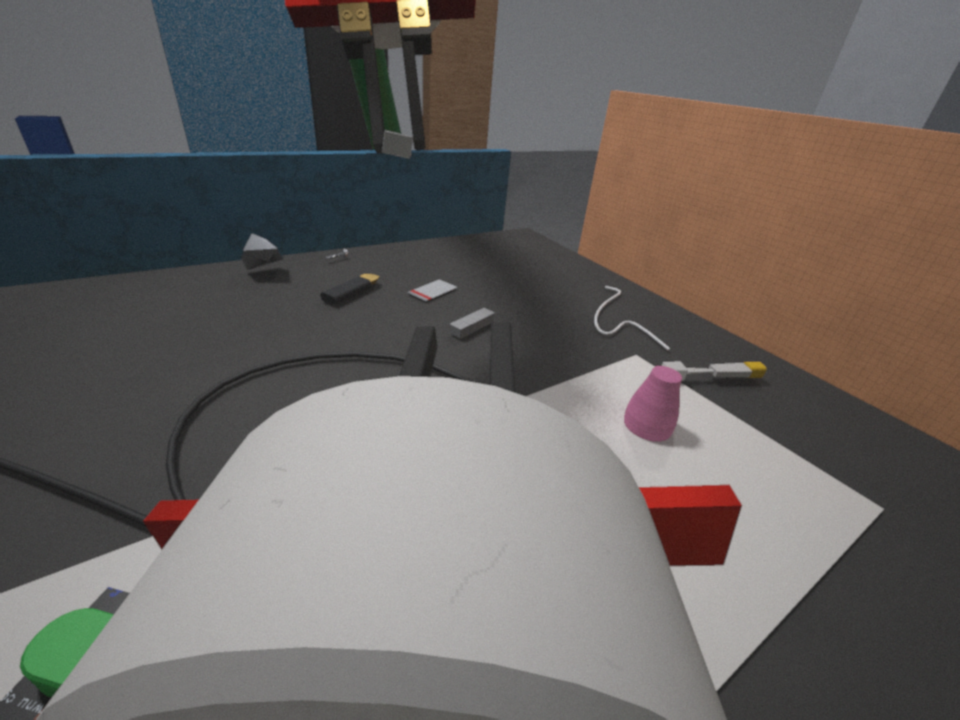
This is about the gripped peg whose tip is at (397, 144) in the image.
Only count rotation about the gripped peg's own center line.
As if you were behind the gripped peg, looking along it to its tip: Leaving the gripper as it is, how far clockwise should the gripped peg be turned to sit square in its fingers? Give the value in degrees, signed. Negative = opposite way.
+16
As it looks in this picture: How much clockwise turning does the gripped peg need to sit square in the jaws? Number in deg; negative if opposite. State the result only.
-16
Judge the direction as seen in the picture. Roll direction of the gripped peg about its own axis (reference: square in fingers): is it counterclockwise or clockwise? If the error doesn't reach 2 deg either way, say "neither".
clockwise
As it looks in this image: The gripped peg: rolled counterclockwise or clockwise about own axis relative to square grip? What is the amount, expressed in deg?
16 deg clockwise
